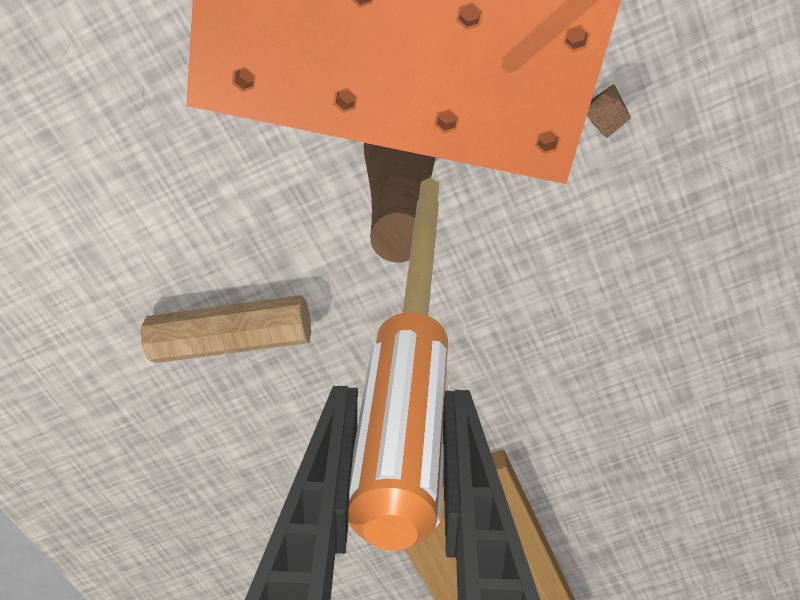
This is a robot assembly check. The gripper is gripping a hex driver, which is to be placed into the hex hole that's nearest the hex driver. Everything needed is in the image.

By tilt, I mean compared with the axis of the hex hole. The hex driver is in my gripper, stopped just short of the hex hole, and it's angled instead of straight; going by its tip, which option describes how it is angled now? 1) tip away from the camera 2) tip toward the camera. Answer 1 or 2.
2
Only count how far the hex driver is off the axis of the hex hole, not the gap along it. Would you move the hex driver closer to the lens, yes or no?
Yes
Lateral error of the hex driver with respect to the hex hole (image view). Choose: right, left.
Left
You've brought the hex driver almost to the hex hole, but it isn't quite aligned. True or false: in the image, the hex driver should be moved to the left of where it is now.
False
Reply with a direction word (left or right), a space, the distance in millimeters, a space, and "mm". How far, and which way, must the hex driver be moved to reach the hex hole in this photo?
right 2 mm
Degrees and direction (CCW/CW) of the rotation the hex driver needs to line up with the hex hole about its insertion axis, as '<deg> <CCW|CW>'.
9 CW
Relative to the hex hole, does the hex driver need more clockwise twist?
Yes.
